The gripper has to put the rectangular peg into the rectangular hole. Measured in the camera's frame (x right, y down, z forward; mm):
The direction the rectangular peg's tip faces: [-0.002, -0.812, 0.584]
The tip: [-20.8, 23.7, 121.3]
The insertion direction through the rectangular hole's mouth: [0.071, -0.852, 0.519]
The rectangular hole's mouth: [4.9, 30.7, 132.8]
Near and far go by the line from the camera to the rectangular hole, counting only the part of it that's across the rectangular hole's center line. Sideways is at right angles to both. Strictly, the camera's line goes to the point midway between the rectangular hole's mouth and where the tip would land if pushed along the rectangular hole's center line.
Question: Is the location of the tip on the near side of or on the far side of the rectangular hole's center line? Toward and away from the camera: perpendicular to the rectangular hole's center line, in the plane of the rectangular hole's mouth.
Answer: Near side
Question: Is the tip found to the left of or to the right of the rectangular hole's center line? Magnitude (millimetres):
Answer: Left, 26.7 mm
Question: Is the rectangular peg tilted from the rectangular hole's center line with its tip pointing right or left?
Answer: Left
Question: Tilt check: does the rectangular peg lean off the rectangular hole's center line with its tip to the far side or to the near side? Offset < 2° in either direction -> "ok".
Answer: Far side
